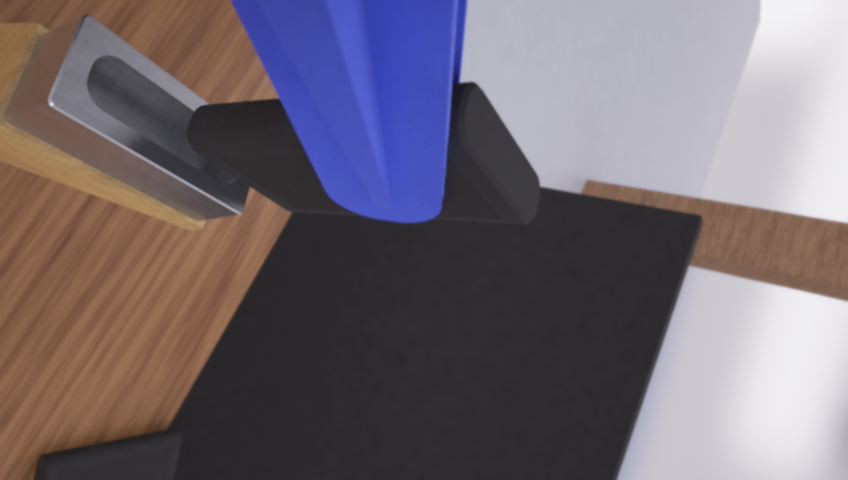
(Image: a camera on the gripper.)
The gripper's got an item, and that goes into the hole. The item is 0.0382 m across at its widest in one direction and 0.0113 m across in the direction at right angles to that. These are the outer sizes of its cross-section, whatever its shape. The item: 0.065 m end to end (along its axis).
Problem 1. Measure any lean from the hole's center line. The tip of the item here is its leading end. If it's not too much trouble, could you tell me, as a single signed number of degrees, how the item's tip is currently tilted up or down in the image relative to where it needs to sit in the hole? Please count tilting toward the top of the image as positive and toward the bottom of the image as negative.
+8°
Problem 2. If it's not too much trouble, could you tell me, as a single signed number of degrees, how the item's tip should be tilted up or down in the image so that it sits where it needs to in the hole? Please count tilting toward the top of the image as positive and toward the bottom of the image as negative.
-8°
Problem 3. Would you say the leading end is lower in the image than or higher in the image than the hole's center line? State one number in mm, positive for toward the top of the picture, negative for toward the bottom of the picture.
-11.8
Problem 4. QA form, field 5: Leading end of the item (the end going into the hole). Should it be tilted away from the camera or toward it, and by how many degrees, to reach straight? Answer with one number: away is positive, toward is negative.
-6°
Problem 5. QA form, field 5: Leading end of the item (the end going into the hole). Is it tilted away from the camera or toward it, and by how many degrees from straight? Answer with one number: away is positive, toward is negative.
6°
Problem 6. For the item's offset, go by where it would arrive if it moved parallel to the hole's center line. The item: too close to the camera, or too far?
Too far
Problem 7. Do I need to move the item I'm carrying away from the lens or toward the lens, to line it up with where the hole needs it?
I need to move it toward the lens.
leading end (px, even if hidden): [251, 162]
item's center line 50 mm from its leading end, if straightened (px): [441, 122]
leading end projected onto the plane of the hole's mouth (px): [238, 165]
